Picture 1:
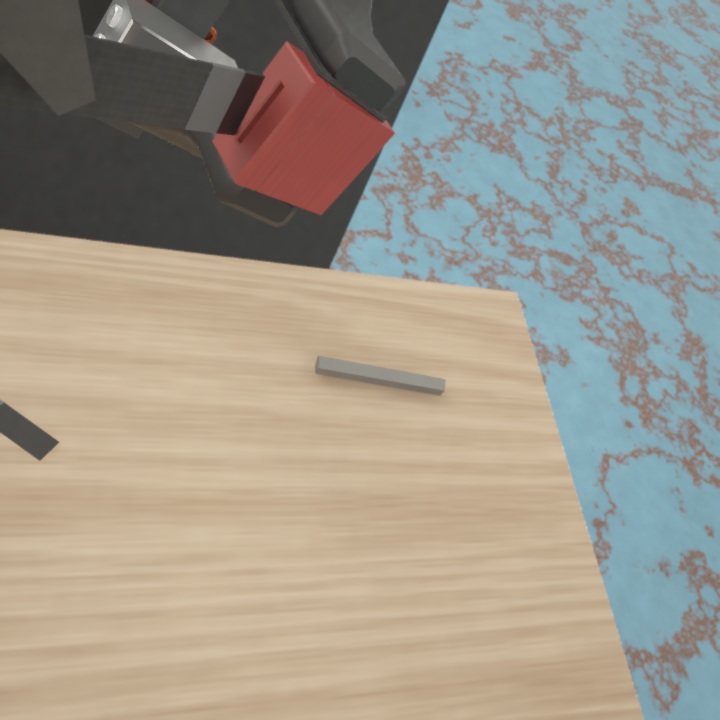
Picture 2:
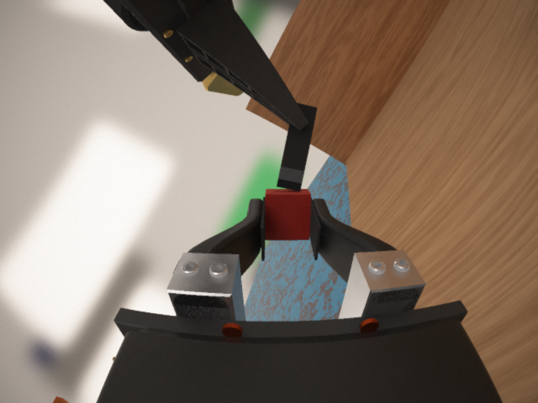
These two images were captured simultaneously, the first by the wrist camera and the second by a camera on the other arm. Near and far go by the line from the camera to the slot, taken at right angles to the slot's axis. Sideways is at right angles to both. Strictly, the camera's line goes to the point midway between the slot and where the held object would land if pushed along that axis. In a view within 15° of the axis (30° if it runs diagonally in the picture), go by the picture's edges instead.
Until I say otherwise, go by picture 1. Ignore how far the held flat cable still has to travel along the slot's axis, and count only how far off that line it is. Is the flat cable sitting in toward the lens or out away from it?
out
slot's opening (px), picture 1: [258, 113]
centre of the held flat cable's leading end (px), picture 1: [248, 105]
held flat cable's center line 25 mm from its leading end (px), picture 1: [104, 81]
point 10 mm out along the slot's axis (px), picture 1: [212, 89]
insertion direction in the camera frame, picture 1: [0.59, 0.05, 0.81]
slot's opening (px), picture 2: [287, 191]
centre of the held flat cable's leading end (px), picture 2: [288, 189]
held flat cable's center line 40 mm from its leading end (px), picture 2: [304, 108]
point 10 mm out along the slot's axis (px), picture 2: [287, 170]
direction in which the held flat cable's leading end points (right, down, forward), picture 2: [-0.20, 0.97, 0.15]
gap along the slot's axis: 0.001 m
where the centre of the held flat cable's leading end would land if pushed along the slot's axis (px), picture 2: [288, 191]
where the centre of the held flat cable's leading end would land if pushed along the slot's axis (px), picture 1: [254, 108]
